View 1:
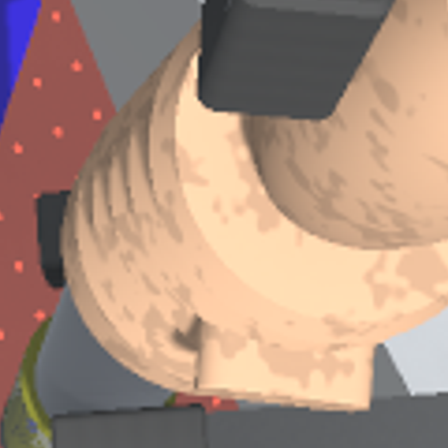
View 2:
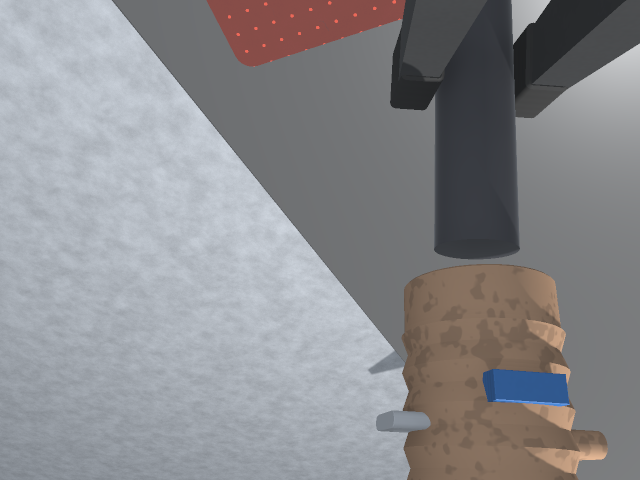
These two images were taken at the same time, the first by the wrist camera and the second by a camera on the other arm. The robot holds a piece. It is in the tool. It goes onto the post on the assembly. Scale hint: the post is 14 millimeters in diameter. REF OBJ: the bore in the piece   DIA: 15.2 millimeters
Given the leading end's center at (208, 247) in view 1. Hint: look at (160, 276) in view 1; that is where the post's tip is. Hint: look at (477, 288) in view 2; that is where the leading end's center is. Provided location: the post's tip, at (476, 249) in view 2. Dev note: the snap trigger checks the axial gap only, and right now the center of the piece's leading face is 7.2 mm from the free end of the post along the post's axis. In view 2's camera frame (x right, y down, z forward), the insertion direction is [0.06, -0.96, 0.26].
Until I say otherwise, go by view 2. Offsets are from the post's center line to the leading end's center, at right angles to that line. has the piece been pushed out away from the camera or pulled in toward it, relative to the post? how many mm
pulled in toward the camera, 3.1 mm
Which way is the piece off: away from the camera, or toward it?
toward
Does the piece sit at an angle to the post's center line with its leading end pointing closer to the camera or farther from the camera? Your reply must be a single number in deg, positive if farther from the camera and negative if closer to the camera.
7.0
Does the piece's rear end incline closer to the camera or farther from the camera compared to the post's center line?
closer
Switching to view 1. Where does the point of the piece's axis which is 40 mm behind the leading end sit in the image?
(387, 115)
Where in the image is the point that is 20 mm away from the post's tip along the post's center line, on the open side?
(192, 223)
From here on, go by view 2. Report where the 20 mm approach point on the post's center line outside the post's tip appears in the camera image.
(477, 370)
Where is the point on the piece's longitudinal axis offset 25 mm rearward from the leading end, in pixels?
(488, 453)
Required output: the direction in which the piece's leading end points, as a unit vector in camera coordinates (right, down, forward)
[0.04, -0.92, 0.38]
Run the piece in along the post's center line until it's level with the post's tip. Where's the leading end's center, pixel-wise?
(476, 245)
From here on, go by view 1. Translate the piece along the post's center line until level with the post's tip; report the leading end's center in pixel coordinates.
(195, 265)
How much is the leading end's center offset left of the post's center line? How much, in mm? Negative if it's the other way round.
-2.9
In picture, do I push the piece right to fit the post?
No
